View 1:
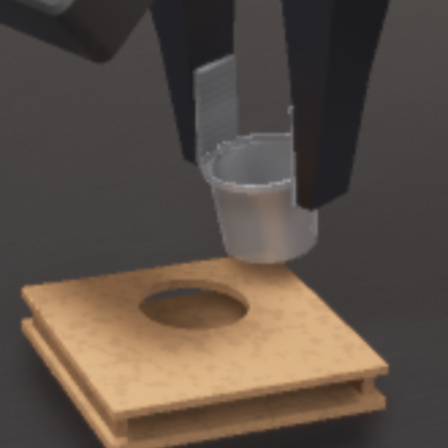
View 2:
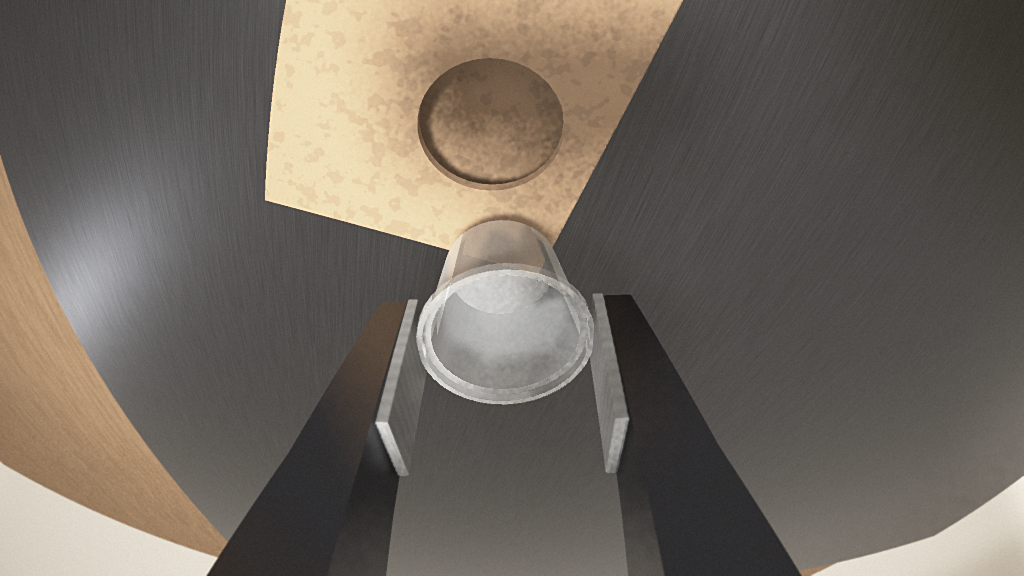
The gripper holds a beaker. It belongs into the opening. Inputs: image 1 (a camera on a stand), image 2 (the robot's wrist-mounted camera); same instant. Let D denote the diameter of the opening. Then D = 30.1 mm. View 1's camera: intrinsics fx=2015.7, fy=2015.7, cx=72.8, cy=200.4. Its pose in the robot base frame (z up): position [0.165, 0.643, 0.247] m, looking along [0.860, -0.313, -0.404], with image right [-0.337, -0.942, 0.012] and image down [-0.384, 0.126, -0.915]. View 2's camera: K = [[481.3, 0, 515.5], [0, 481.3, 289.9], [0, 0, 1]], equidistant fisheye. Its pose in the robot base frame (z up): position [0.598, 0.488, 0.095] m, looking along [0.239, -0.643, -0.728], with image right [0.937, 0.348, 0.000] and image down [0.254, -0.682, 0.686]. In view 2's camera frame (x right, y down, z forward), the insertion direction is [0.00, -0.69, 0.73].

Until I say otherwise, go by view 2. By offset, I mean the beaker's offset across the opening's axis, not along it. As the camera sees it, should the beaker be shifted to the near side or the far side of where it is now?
the near side
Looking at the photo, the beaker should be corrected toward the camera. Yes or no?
Yes
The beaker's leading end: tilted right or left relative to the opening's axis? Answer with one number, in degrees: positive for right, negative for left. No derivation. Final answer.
-3
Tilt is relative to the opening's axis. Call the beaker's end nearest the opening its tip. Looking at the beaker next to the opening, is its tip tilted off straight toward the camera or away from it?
Its tip is tilted off away from the camera.
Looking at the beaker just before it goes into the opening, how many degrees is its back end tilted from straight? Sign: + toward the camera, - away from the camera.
+8°
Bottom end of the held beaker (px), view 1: (270, 241)
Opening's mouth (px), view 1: (193, 303)
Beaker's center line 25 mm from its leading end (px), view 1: (262, 159)
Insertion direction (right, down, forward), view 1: [-0.01, 0.91, 0.40]
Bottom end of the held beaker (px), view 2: (501, 270)
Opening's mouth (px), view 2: (490, 128)
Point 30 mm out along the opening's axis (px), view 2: (481, 209)
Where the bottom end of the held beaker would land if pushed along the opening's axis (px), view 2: (502, 246)
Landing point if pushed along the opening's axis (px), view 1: (269, 270)
